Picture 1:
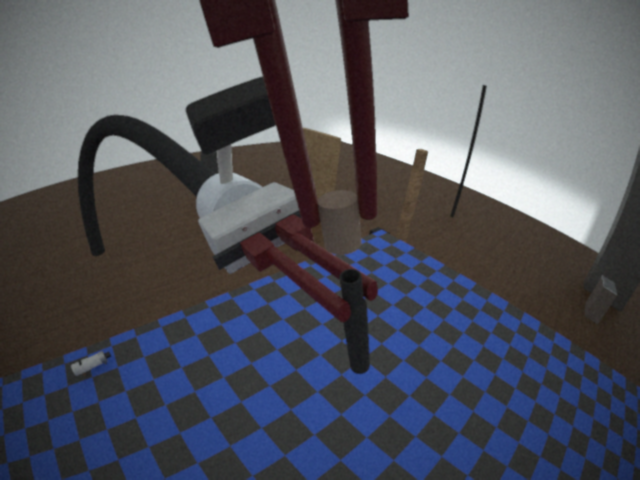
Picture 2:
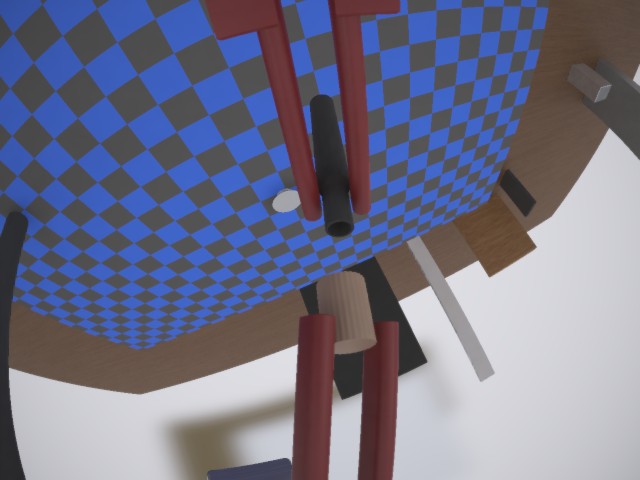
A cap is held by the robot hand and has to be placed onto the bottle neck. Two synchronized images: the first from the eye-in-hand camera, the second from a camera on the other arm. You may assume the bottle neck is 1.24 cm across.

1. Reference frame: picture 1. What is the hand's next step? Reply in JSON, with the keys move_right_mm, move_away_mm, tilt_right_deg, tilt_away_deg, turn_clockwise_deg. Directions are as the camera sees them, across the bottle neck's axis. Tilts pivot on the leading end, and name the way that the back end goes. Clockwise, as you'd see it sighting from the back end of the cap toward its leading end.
{"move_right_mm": 1.6, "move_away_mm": 1.8, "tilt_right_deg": 0, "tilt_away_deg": -3, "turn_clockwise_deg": 0}
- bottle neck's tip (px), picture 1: (350, 276)
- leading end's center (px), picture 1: (343, 243)
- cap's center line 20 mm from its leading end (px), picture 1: (338, 208)
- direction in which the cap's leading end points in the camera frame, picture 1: [0.15, 0.82, 0.56]
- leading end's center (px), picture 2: (340, 283)
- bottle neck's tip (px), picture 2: (339, 229)
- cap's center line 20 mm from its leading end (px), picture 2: (348, 333)
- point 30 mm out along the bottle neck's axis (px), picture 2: (348, 294)
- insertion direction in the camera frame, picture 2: [-0.07, -0.82, 0.57]
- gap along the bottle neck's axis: 25 mm
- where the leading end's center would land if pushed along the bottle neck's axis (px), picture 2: (334, 230)
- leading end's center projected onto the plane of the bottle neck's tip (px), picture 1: (347, 279)
